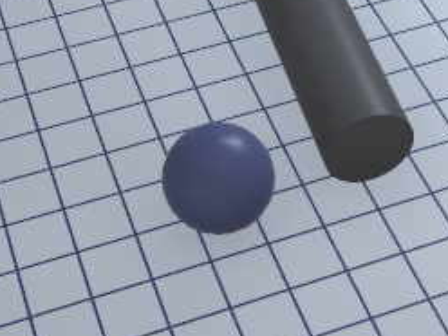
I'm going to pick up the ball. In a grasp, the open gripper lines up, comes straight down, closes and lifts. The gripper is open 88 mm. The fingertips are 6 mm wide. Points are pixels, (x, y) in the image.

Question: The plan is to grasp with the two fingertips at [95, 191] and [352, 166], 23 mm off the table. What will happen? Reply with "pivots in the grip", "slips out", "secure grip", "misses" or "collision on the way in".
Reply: secure grip
